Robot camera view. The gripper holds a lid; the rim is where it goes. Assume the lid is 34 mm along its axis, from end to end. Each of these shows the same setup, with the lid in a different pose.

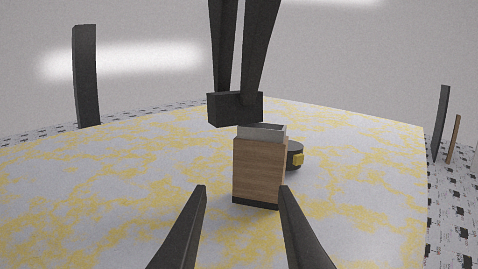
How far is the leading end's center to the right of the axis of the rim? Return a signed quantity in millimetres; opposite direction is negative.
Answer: -30.7
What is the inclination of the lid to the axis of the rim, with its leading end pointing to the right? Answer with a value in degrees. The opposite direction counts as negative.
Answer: 3

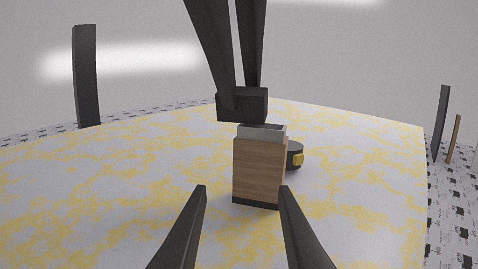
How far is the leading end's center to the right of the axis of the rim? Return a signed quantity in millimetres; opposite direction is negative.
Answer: -22.9
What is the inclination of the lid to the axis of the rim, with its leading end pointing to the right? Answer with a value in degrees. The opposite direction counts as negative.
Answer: 3

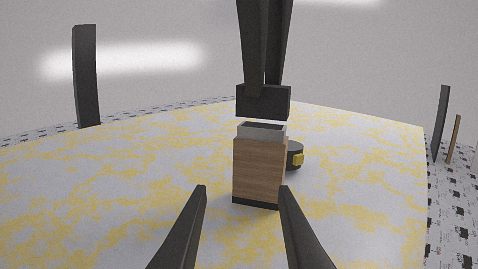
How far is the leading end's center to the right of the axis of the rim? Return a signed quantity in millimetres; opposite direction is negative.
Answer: 0.0
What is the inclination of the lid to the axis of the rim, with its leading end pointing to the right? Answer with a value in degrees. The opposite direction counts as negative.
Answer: 0
